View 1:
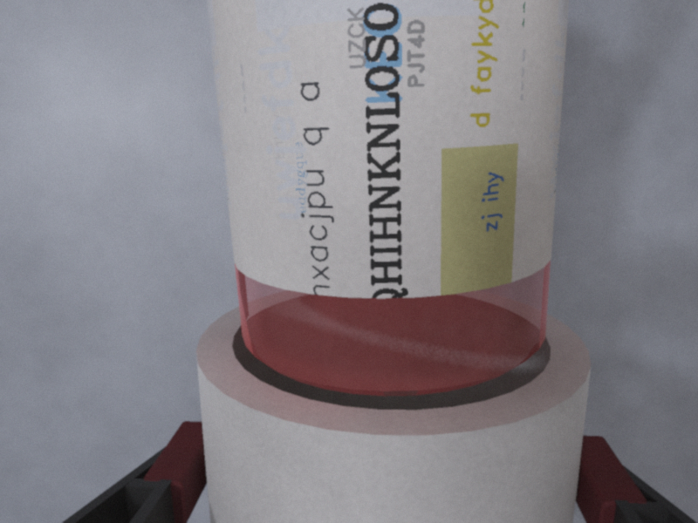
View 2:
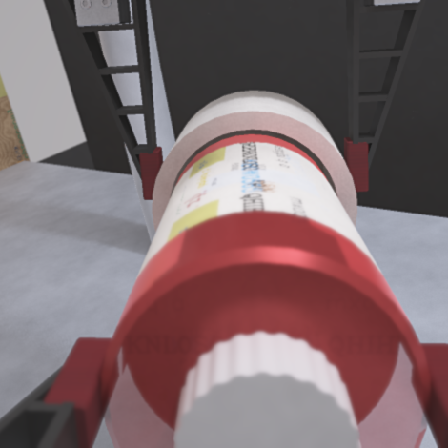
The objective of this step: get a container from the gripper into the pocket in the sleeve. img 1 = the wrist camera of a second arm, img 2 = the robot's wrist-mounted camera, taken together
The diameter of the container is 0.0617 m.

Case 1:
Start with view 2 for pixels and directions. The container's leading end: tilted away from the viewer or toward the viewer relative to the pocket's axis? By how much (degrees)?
away, 2°

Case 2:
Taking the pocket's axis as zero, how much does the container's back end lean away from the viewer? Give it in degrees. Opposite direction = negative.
-2

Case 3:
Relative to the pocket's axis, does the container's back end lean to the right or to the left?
right

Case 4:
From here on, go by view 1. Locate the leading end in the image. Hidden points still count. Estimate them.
(390, 324)

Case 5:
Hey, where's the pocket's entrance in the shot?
(388, 331)

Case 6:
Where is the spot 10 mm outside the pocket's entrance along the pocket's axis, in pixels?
(388, 286)

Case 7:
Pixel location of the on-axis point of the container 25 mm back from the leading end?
(388, 208)

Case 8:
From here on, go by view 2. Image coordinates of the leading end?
(251, 212)

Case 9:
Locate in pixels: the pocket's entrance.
(253, 212)

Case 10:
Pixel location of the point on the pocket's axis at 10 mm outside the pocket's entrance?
(252, 221)

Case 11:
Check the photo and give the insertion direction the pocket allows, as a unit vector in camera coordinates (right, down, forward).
[0.08, -0.26, 0.96]

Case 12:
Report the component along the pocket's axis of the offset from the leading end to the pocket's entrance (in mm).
2 mm

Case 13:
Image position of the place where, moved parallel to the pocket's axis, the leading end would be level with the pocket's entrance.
(251, 211)

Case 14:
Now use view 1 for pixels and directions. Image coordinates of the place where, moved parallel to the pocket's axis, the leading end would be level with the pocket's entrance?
(390, 331)

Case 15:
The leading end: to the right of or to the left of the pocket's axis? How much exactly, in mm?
right, 1 mm

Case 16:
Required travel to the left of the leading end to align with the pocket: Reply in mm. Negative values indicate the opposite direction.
1

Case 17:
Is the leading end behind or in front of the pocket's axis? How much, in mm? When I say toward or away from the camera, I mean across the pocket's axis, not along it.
0 mm
